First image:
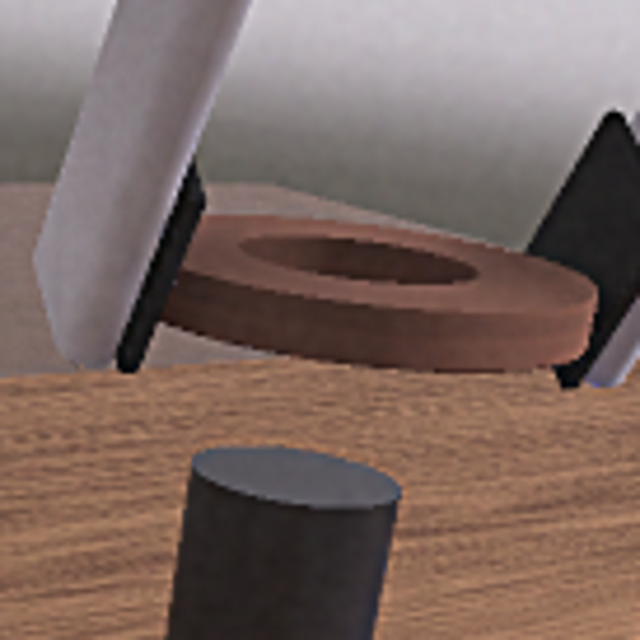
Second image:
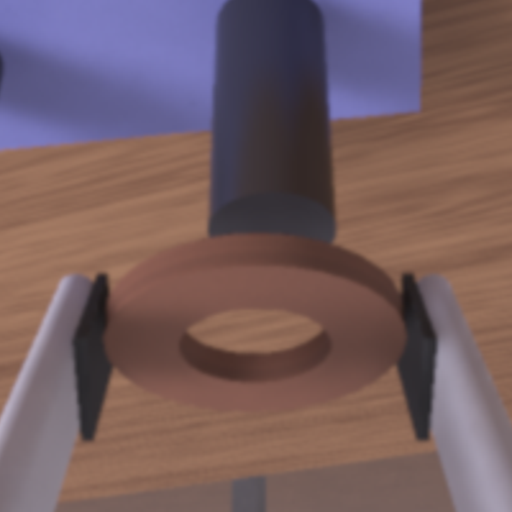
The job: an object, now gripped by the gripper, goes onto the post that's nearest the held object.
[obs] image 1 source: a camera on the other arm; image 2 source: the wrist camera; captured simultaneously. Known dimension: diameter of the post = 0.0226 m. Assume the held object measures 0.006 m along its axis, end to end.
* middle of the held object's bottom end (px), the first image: x=349, y=315
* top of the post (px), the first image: x=296, y=475
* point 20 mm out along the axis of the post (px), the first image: x=328, y=285
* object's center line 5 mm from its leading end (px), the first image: x=357, y=266
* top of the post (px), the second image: x=272, y=232
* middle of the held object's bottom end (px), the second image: x=254, y=317
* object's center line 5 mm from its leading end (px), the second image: x=255, y=344
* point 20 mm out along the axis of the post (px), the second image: x=273, y=332
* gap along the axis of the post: 17.0 mm
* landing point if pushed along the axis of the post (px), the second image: x=255, y=232
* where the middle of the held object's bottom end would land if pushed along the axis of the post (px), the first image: x=320, y=474
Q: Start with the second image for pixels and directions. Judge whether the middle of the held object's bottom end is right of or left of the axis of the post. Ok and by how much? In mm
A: left, 3.0 mm
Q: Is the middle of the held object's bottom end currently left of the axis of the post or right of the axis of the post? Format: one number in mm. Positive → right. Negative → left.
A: -3.0
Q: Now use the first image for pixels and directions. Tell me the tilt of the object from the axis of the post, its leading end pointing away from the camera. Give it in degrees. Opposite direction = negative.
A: 0
